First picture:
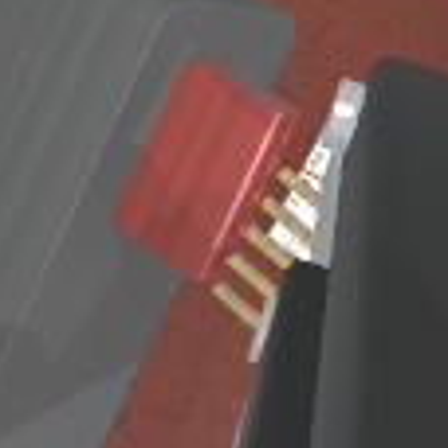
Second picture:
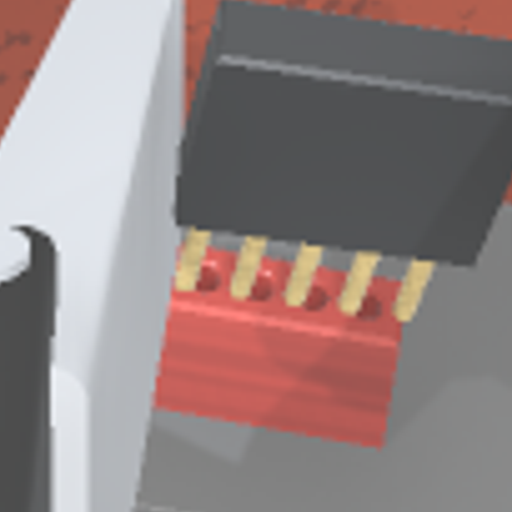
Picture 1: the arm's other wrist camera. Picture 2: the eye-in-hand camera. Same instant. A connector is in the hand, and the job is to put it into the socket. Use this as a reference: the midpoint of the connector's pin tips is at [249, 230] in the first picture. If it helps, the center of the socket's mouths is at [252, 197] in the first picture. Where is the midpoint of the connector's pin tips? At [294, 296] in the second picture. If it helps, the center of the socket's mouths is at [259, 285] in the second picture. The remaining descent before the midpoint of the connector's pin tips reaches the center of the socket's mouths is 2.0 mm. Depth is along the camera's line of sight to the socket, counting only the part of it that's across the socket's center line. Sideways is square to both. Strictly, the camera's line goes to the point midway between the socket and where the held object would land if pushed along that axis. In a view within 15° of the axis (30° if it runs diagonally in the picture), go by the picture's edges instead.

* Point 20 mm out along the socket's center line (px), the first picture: [418, 303]
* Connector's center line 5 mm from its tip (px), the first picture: [286, 262]
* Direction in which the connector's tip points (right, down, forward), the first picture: [-0.74, -0.53, 0.42]
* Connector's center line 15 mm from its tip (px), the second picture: [342, 159]
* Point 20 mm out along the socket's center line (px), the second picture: [278, 90]
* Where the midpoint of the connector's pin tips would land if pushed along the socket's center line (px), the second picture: [292, 315]
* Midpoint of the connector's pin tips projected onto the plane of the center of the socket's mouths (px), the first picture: [233, 219]

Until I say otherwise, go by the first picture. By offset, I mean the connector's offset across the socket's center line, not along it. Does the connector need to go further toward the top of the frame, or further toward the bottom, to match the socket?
Further toward the top

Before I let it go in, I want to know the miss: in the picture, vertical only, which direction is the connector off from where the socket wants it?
Down

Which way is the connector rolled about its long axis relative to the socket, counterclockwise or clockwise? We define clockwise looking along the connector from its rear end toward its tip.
Counterclockwise

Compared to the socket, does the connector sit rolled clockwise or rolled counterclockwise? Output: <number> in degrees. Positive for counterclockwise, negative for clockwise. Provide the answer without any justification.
7

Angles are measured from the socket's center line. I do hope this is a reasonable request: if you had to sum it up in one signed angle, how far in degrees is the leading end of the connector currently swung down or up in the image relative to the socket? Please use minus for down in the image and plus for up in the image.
+7°

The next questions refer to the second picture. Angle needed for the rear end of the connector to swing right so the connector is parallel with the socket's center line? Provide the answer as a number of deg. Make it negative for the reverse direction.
-7
